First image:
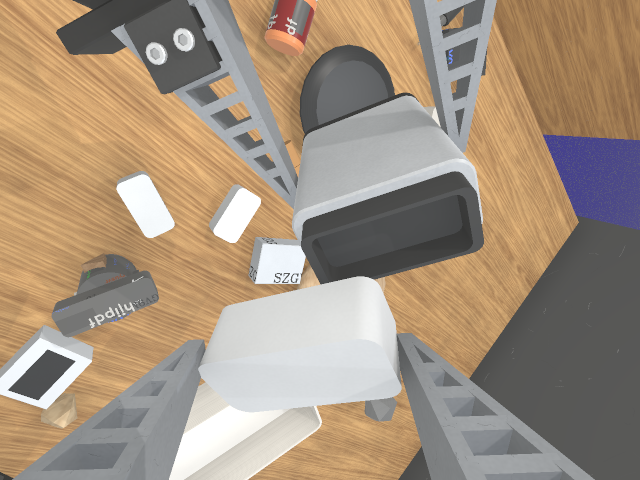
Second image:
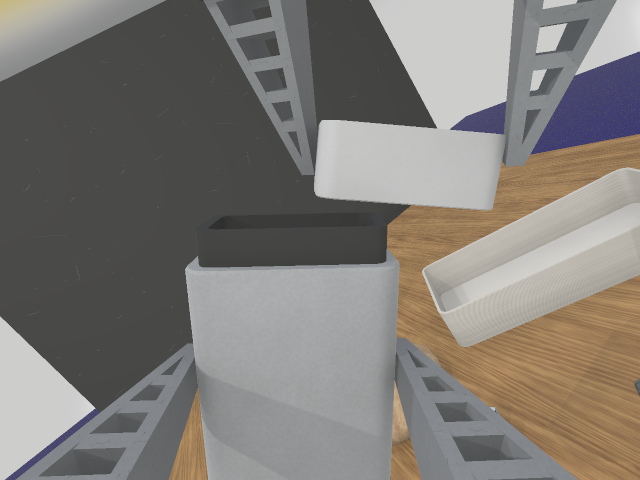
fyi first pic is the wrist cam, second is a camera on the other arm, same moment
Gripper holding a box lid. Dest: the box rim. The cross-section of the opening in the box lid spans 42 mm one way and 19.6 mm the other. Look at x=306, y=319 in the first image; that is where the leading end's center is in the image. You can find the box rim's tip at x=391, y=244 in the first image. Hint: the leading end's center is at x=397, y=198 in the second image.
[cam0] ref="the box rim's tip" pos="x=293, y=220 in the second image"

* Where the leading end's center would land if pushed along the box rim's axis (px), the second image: x=396, y=208
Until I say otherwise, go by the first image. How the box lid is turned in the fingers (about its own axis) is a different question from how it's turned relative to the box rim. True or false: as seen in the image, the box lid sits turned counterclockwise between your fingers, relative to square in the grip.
True
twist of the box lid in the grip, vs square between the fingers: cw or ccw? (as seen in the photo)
ccw
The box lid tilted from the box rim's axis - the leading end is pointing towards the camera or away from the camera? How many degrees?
Towards, 1°
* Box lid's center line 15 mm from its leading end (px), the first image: x=298, y=369
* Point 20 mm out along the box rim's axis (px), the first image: x=408, y=307
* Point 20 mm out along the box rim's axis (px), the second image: x=290, y=130
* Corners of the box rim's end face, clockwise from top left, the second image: x=191, y=230, x=215, y=215, x=373, y=212, x=390, y=226
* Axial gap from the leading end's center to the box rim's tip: 2.7 mm
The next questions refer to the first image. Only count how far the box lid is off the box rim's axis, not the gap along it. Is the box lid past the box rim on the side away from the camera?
Yes
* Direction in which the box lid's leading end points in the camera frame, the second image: [-0.08, 0.97, 0.23]
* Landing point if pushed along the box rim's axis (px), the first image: x=306, y=311
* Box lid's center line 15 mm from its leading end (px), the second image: x=404, y=142
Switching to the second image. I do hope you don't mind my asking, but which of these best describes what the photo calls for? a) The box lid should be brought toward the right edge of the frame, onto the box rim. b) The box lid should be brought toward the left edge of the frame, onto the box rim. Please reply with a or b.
b
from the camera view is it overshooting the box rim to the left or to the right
to the right
